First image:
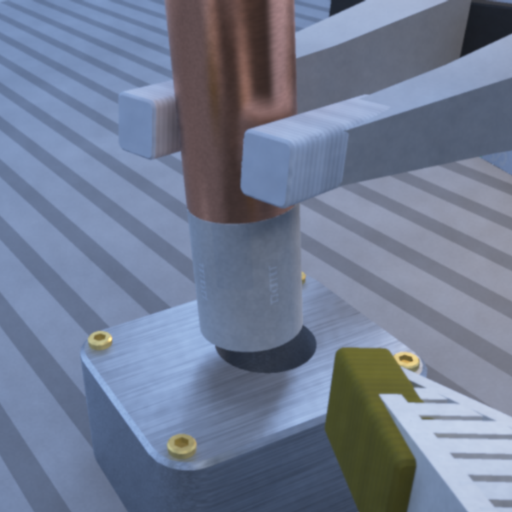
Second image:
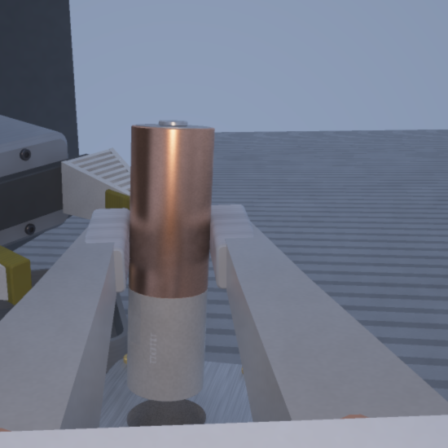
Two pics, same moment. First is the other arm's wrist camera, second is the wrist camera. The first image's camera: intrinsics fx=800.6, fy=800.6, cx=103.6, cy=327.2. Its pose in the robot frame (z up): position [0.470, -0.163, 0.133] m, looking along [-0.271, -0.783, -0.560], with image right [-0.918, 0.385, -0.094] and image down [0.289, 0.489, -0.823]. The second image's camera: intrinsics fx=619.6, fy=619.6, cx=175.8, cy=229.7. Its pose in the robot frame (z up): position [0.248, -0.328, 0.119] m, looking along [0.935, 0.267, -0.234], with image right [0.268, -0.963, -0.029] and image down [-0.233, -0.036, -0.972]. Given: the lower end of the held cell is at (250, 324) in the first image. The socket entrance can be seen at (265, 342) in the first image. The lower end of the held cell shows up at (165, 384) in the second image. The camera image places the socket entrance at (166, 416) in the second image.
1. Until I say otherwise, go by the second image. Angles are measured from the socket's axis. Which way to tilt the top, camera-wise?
Toward the camera.
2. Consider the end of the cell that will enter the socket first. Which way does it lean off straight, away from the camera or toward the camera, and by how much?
Toward the camera, 1.5°
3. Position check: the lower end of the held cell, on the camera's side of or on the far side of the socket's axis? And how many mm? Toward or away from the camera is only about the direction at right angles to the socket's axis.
far side, 4.7 mm
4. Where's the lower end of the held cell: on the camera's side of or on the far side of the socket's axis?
far side
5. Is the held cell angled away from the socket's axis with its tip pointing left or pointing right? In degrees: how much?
left, 3.6 degrees
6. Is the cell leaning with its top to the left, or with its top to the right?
Top to the right
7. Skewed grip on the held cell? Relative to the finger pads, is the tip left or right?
left
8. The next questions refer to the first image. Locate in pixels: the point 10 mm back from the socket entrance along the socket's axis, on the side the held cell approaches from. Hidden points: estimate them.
(265, 303)
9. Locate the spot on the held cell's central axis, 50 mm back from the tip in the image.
(234, 83)
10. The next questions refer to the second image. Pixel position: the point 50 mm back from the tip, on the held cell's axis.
(170, 204)
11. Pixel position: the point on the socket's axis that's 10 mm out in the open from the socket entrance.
(165, 383)
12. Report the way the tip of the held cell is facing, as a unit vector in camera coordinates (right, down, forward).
[-0.03, 0.98, 0.21]
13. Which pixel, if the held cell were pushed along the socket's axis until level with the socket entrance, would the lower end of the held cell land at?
(165, 408)
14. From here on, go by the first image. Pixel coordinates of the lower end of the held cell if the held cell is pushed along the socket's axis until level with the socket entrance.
(250, 352)
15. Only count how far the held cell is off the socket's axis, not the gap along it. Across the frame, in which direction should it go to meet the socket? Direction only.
right
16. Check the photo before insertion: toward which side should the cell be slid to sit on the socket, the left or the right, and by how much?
The right, 3.0 mm
